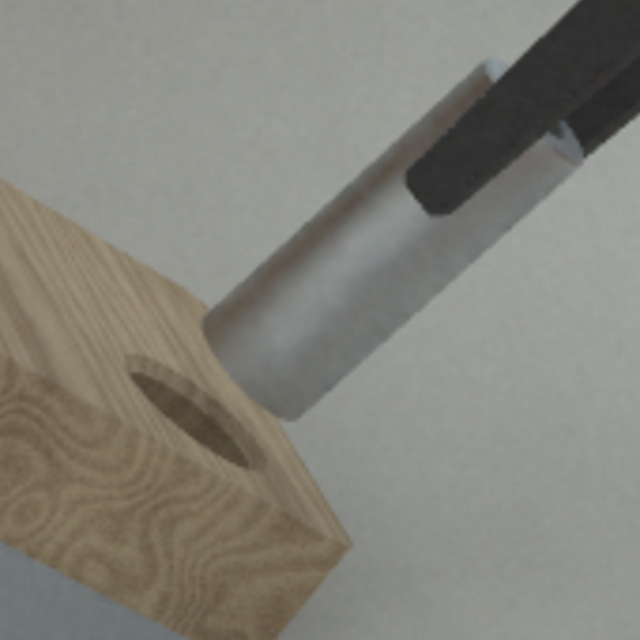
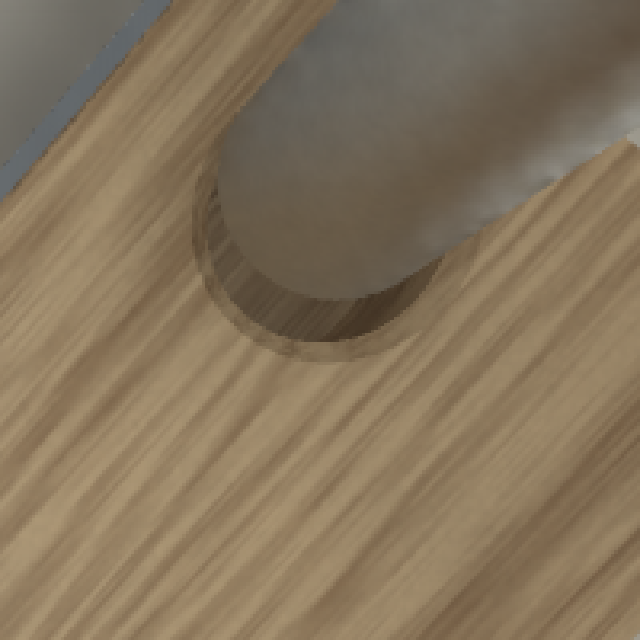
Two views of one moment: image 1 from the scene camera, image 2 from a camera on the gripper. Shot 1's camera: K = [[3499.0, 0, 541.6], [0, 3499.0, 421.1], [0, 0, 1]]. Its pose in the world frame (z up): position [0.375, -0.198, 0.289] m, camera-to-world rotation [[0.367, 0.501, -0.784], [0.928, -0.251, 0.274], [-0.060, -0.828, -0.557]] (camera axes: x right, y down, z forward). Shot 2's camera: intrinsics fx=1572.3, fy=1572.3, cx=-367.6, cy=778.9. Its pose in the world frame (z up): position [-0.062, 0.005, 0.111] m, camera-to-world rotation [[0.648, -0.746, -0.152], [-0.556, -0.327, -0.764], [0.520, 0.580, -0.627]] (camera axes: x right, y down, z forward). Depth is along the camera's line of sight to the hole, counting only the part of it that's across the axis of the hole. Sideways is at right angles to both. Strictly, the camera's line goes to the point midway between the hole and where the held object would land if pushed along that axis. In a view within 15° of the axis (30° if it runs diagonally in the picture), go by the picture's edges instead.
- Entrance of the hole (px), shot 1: x=196, y=412
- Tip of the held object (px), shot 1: x=251, y=367
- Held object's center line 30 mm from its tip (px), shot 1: x=412, y=222
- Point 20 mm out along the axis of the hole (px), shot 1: x=288, y=298
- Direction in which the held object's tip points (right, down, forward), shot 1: [-0.73, 0.63, 0.26]
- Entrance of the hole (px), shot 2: x=338, y=214
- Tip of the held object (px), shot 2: x=337, y=180
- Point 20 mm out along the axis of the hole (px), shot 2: x=450, y=160
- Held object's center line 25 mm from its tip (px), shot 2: x=517, y=27
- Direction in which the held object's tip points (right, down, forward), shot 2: [0.00, 0.00, 1.00]
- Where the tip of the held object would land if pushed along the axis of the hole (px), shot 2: x=295, y=202
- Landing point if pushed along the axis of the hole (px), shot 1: x=211, y=416
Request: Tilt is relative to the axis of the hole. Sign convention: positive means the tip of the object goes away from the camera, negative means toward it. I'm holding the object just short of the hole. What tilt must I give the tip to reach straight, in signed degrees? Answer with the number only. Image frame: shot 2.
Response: 6
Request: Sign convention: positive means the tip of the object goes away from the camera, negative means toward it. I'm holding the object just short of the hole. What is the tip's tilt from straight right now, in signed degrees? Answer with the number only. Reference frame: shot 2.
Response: -6
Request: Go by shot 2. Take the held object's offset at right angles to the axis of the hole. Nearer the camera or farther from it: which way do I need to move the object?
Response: Farther from it.
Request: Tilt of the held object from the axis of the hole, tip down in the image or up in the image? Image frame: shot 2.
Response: Down
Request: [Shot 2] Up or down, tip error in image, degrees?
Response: Down 7°
